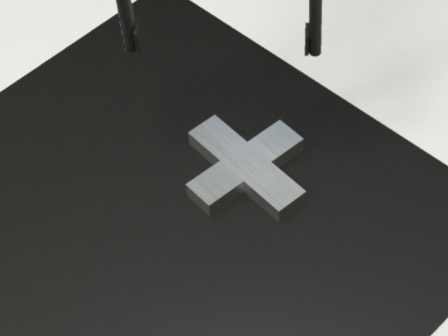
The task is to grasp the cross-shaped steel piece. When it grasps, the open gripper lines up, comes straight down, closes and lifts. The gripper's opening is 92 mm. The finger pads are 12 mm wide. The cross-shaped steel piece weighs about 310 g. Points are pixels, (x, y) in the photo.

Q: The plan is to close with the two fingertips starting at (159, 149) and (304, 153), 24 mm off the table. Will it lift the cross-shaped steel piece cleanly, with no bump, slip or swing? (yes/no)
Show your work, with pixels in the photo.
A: Way in: clear.
Between the pads: nothing. They close 12 mm short of it.
Answer: no
